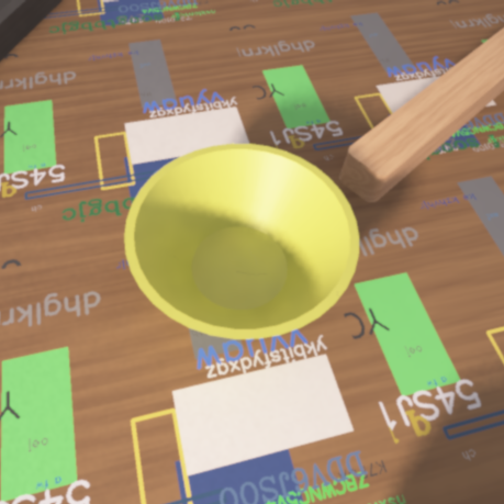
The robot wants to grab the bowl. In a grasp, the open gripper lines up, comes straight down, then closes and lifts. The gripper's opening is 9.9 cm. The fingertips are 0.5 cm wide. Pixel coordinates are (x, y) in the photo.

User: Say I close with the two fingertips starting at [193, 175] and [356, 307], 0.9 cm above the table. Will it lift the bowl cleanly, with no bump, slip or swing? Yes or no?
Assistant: Yes
